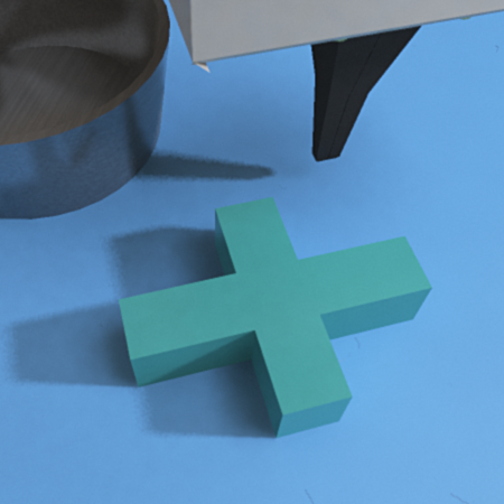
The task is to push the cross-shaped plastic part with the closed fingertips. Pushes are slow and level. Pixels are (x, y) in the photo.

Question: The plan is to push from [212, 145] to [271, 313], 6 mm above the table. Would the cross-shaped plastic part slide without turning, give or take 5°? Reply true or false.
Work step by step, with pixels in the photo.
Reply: In the photo, it goes mostly down.
The center of mass is at [274, 310]. Projected to the push's height, it's at [273, 316].
The push's line passes through the center of mass.
Pushing down, through the center of mass, slides it with almost no turn.
Answer: true
